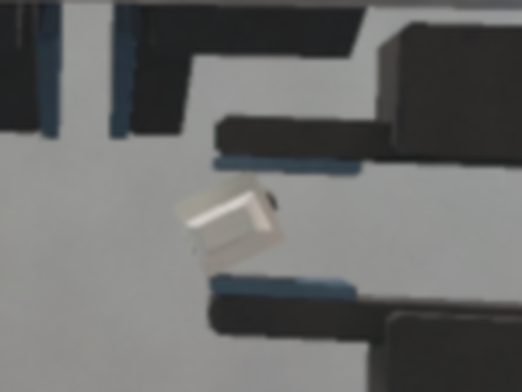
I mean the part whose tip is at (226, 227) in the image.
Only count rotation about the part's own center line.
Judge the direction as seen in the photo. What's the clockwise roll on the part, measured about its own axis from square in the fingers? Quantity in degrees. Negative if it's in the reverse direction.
-28
